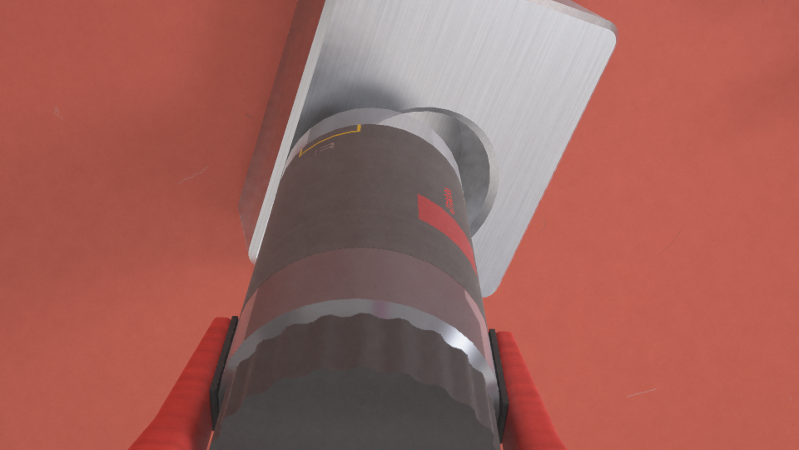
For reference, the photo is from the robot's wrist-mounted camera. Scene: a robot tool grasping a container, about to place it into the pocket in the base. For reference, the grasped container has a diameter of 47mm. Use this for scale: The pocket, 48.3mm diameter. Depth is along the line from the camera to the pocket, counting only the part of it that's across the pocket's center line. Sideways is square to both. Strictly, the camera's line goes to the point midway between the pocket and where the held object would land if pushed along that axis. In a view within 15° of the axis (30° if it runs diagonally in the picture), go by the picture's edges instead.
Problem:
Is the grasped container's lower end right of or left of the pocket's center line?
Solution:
left
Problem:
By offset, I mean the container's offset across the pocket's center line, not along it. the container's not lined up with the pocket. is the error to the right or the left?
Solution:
to the left
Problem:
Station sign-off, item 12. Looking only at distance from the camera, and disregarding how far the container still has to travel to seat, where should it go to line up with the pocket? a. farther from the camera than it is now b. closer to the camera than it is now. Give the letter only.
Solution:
a
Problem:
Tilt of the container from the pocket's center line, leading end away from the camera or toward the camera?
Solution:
away
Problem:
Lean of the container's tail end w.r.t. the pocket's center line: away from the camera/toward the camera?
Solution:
toward
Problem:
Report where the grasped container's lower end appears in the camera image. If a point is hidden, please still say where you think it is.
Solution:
(371, 189)
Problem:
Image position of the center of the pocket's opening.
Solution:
(414, 193)
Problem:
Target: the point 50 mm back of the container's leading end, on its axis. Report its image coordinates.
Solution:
(365, 301)
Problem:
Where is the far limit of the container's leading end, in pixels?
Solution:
(406, 250)
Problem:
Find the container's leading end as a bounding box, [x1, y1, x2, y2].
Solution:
[291, 112, 453, 257]
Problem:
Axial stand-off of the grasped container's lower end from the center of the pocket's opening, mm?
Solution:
7.7 mm
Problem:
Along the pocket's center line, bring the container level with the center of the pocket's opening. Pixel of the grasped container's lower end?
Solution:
(364, 175)
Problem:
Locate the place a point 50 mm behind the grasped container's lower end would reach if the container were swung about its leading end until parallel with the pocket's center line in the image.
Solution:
(433, 301)
